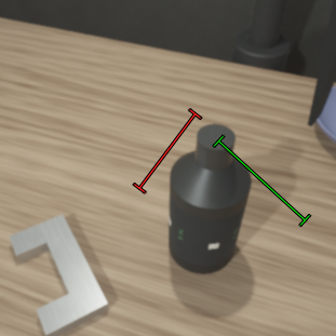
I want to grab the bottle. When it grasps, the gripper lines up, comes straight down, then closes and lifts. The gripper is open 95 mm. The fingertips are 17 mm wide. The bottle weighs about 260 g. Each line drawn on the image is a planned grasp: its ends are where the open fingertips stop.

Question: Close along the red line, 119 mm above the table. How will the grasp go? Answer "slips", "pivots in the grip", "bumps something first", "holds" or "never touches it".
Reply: never touches it
